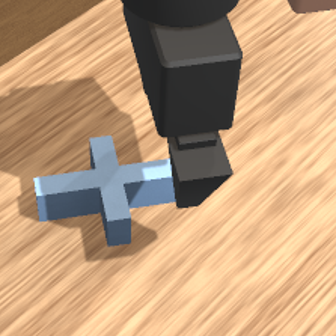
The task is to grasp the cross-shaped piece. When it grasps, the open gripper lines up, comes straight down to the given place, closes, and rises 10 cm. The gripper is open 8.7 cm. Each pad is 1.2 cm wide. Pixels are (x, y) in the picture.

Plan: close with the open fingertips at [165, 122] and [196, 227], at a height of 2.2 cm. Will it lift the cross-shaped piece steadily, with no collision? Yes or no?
Yes
